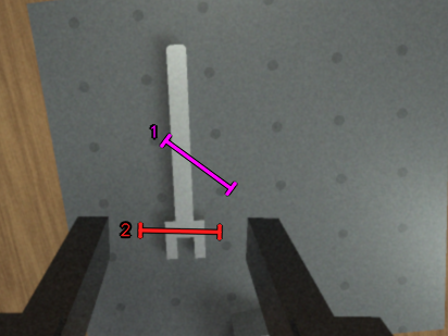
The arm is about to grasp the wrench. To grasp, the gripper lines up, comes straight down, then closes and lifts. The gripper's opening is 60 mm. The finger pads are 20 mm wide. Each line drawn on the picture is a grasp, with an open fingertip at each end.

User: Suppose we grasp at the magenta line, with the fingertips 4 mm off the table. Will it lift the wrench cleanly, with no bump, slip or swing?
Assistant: No
